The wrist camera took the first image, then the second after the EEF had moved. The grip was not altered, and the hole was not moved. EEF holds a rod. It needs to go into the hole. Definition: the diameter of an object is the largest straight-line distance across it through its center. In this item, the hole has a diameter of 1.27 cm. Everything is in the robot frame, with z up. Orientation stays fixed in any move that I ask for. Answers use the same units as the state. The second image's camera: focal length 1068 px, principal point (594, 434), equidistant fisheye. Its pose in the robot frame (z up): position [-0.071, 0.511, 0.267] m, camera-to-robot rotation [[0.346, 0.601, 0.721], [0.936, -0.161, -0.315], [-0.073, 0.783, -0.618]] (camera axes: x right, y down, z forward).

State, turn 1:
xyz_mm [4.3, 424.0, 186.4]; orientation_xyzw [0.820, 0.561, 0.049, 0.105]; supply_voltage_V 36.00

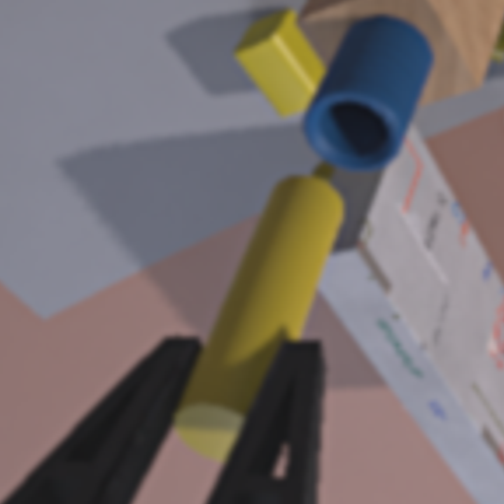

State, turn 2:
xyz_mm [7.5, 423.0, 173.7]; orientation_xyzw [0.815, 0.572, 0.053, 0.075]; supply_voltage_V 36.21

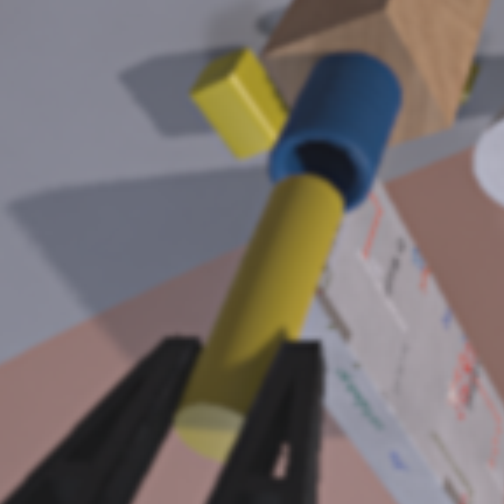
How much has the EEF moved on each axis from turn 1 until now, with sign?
[3.2, -1.0, -12.7]
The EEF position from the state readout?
[7.5, 423.0, 173.7]
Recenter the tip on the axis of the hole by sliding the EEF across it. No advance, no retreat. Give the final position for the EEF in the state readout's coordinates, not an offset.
[7.5, 423.0, 173.7]
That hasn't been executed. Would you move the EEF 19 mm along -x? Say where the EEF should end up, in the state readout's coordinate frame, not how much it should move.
[-11.5, 423.0, 173.7]
